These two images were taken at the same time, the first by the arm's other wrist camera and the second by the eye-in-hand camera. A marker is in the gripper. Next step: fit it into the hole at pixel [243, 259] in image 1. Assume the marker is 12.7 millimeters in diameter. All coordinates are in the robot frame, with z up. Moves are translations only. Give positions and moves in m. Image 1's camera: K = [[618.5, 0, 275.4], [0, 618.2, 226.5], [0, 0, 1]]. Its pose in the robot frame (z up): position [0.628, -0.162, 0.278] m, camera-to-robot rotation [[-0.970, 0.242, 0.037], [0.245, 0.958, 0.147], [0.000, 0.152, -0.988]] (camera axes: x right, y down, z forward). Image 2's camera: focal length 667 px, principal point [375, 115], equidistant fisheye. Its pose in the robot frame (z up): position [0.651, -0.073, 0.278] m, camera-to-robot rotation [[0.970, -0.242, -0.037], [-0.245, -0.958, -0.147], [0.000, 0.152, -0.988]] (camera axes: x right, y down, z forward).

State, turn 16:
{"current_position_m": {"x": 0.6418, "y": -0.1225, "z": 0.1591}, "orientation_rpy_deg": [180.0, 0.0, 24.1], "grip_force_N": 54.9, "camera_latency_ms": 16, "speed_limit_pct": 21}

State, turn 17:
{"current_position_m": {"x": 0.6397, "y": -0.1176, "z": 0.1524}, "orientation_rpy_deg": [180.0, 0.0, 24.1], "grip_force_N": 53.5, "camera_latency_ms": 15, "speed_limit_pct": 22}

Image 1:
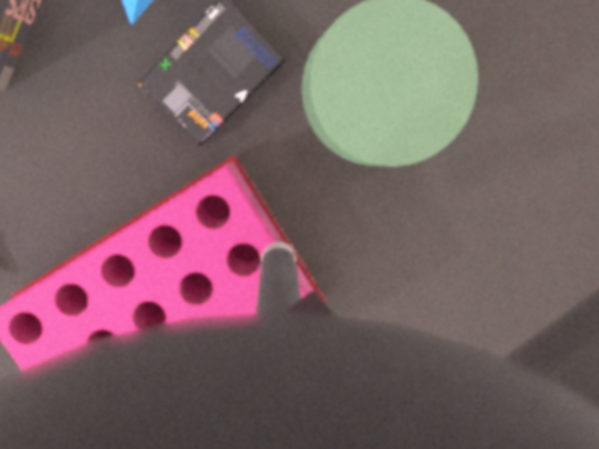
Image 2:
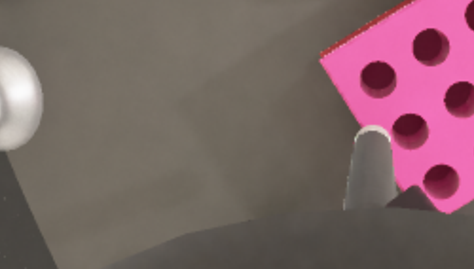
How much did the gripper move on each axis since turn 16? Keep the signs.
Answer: {"x": -0.0021, "y": 0.0049, "z": -0.0067}
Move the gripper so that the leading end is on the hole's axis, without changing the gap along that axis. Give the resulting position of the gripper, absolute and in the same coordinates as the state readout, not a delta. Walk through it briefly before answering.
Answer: Now at {"x": 0.6397, "y": -0.1176, "z": 0.1524}
Move by {"x": 0.0136, "y": -0.0010, "z": 0.0000}
x: 0.6397 + 0.0136 = 0.6533
y: -0.1176 - 0.0010 = -0.1186
z: 0.1524 + 0.0000 = 0.1524
Answer: {"x": 0.6533, "y": -0.1186, "z": 0.1524}
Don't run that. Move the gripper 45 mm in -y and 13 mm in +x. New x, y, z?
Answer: {"x": 0.6527, "y": -0.1626, "z": 0.1524}
